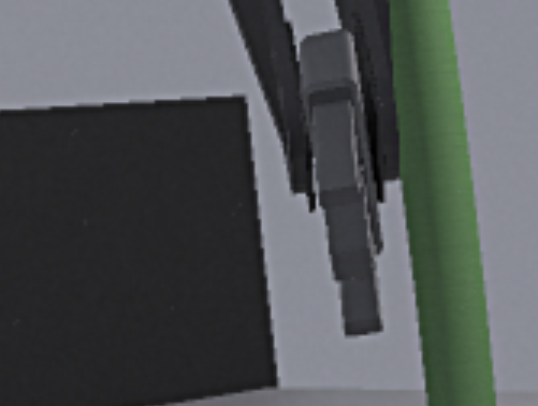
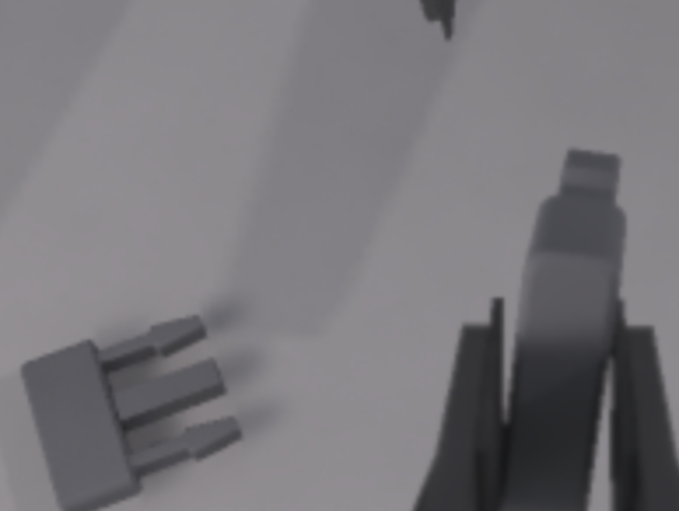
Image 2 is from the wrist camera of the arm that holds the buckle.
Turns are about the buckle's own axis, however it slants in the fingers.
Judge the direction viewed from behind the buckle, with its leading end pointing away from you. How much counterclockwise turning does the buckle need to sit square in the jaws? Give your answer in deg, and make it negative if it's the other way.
6
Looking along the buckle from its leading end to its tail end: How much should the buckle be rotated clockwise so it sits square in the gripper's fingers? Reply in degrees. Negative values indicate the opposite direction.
6
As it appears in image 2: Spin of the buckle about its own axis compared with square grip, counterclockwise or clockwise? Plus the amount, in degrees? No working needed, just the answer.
clockwise, 6°
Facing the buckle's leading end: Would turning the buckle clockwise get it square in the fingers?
yes
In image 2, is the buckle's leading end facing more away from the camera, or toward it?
away
